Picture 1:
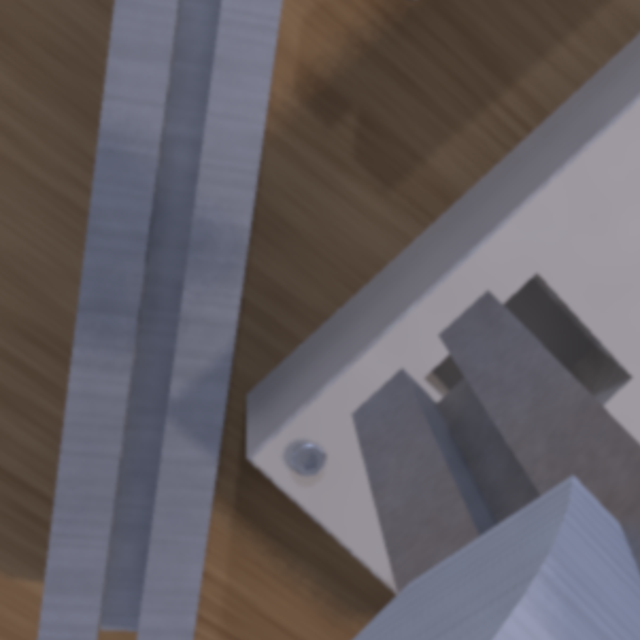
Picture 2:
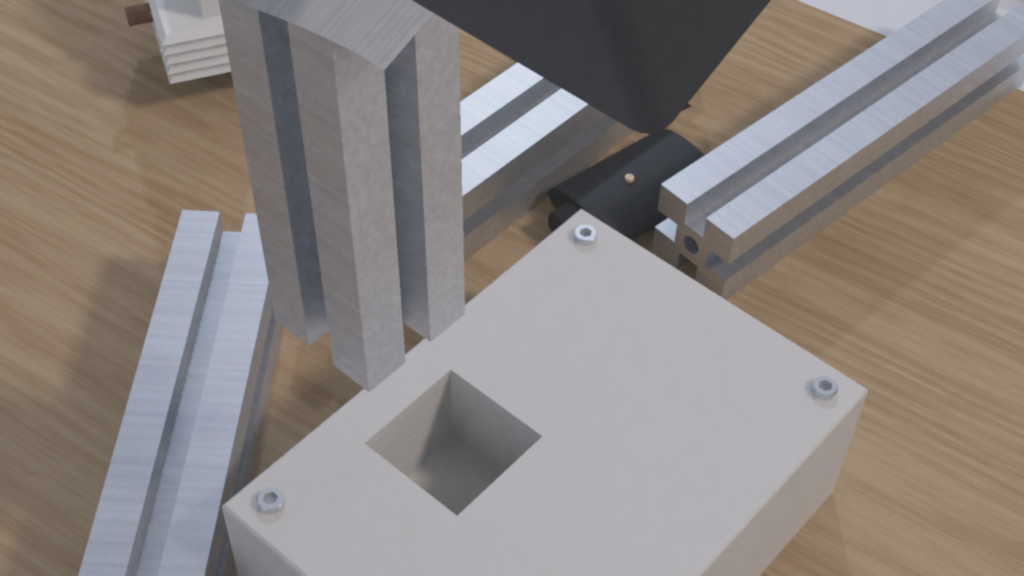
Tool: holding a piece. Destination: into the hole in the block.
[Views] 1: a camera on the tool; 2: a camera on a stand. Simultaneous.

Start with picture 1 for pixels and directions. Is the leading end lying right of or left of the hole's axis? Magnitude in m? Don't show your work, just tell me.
0.0118 m left
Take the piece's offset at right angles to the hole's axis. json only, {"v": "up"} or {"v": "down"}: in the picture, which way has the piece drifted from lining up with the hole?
{"v": "up"}
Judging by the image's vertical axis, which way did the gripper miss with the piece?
Up
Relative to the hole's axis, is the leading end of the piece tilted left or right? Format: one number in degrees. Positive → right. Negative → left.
1
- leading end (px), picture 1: (480, 414)
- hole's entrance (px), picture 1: (530, 377)
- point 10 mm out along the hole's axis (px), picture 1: (547, 397)
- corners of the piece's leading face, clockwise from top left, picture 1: (351, 413), (488, 289), (602, 414), (473, 534)
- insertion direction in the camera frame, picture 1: [-0.29, -0.19, 0.94]
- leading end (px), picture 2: (370, 317)
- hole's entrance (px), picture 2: (453, 439)
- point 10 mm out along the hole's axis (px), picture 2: (453, 403)
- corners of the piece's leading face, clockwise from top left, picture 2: (275, 320), (371, 248), (465, 314), (368, 392)
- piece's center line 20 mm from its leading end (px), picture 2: (361, 223)
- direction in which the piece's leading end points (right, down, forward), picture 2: [-0.02, 0.66, 0.75]
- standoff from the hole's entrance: 0.0282 m
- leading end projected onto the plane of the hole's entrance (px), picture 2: (379, 427)
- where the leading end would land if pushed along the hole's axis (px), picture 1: (443, 355)
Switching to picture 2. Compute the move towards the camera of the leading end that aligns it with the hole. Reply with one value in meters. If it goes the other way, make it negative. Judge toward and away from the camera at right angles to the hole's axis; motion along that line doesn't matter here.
0.0033
